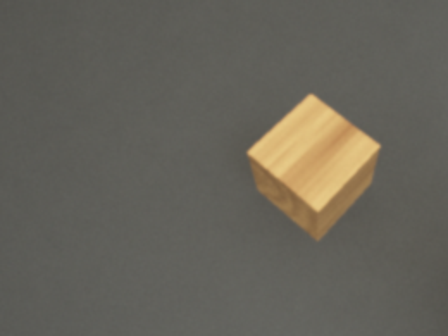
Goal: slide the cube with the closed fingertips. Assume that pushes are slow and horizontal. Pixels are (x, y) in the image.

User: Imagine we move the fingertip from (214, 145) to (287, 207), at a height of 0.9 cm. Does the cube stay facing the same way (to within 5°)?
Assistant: No.
